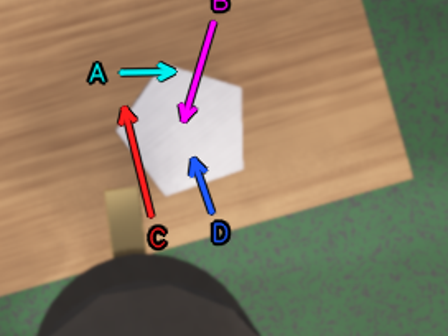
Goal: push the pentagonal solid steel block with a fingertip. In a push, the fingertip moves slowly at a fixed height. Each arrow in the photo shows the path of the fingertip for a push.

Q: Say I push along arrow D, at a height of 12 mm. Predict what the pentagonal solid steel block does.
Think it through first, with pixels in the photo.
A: The push goes from (211, 212) to (193, 160).
In the photo, it goes mostly up.
The center of mass is at (183, 128).
The push's line passes through the center of mass.
Pushing up, through the center of mass, slides it with almost no turn.
Answer: It slides along with almost no turn.
